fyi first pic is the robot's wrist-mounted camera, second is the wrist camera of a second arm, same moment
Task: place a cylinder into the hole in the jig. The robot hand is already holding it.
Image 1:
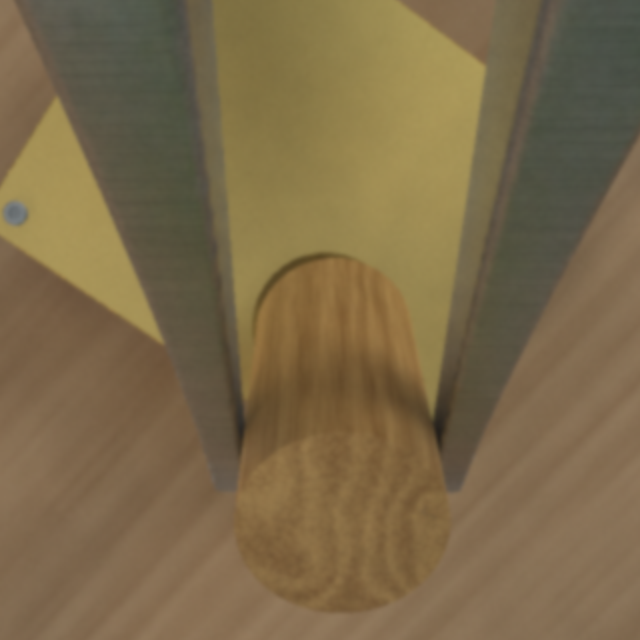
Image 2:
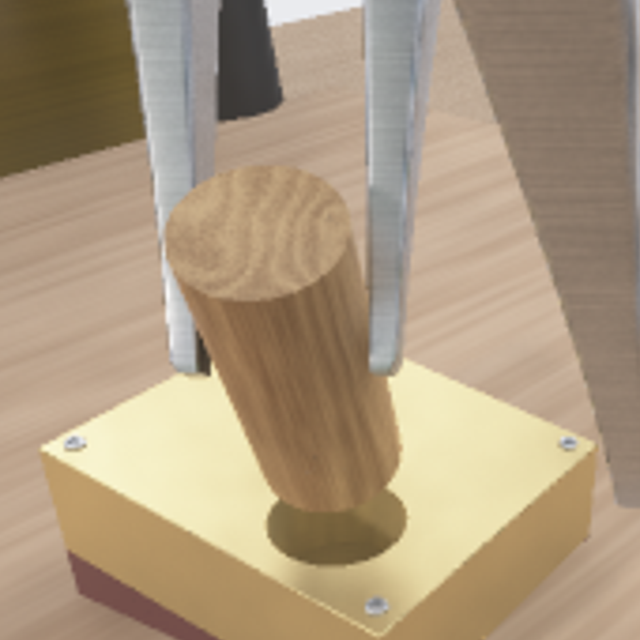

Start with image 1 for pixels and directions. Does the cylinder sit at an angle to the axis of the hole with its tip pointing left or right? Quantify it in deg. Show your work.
Tip at (333, 332)
50 mm back along its center line: (339, 467)
If it were straight, that would be at (366, 346)
The difference has a component of 23.0 px left
At about 6.94 px/mm, that's 23.0 / 6.94 = 3.3 mm
Its back end leans asin(3.3 / 50) = 4° that way, so its tip points right
Answer: 4° right
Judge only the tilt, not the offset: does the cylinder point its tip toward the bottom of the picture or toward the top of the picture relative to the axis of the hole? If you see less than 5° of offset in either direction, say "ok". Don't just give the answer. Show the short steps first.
Tip at (333, 332)
50 mm back along its center line: (339, 467)
If it were straight, that would be at (366, 346)
The difference has a component of 122.9 px toward the bottom of the picture
At about 6.93 px/mm, that's 122.9 / 6.93 = 17.7 mm
Its back end leans asin(17.7 / 50) = 21° that way, so its tip points toward the top of the picture
Answer: Up
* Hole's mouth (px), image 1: (325, 327)
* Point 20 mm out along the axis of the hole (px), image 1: (334, 331)
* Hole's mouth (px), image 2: (337, 519)
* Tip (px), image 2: (332, 452)
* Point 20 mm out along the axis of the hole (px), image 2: (331, 447)
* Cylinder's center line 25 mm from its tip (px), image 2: (308, 382)
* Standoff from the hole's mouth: 18.8 mm
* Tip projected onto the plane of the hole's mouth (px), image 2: (337, 520)
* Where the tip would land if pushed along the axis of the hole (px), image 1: (325, 329)
